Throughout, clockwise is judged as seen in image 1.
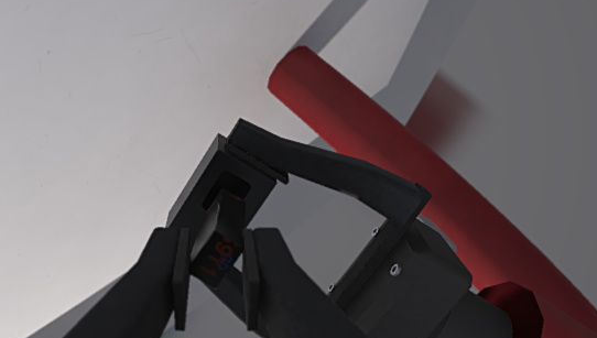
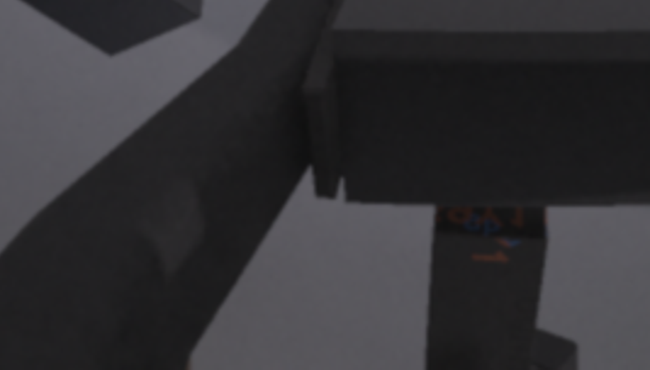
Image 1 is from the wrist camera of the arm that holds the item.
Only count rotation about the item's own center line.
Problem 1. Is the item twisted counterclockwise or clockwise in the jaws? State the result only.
clockwise
